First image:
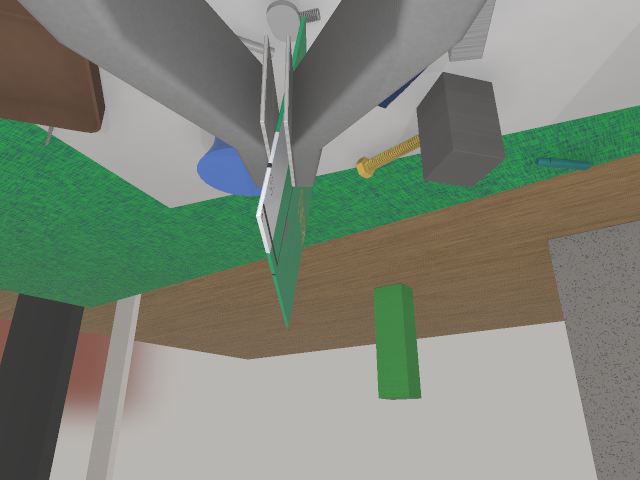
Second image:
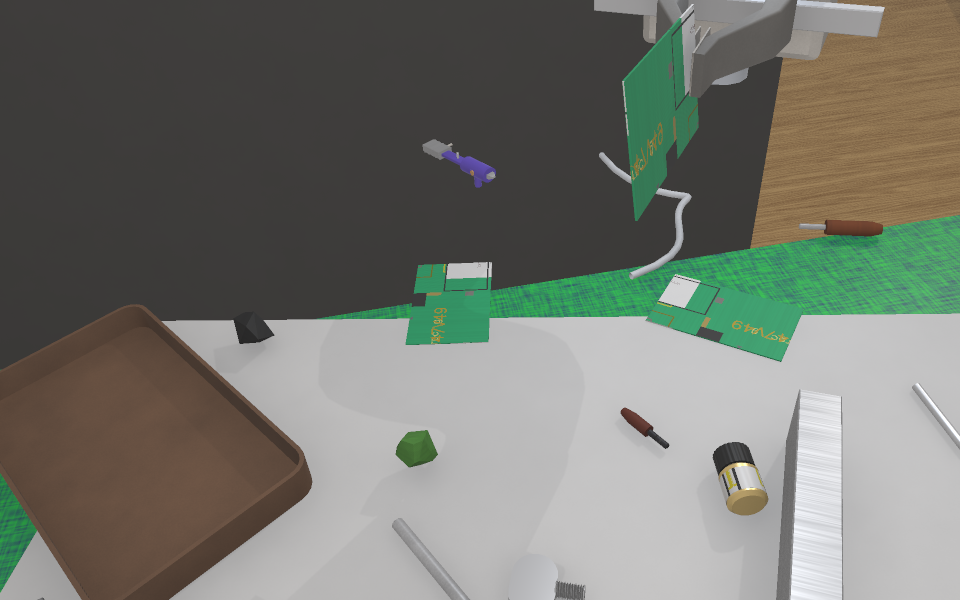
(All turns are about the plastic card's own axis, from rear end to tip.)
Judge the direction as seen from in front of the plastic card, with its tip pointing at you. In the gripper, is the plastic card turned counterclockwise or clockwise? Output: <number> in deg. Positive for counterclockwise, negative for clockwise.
8
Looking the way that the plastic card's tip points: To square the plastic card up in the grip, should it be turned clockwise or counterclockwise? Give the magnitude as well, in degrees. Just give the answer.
Counterclockwise, 8°
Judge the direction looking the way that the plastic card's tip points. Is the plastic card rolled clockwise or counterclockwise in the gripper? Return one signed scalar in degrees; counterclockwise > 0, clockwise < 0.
-8
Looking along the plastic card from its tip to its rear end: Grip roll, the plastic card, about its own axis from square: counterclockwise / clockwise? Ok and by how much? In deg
Counterclockwise, 8°
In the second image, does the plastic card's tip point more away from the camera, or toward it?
Toward
